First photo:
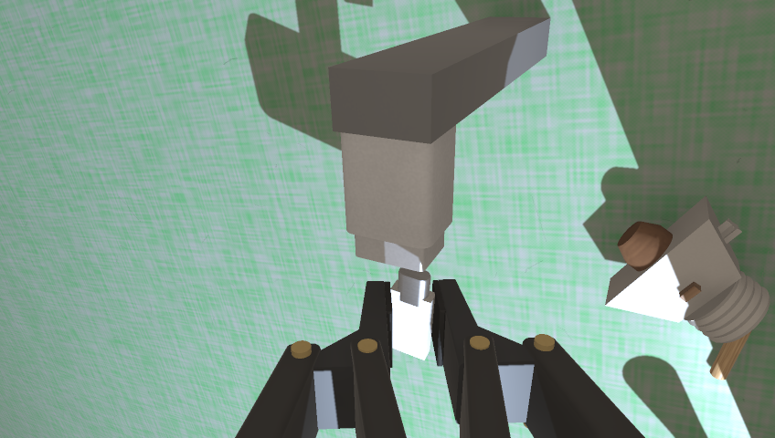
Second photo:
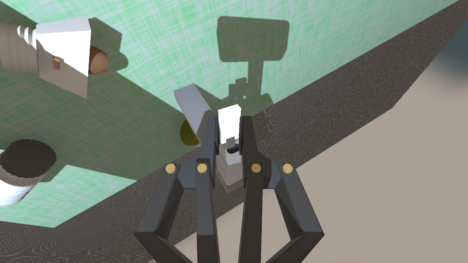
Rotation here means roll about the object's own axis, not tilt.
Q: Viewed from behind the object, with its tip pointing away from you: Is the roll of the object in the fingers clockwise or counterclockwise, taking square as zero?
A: Counterclockwise

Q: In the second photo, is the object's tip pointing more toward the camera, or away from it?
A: Away
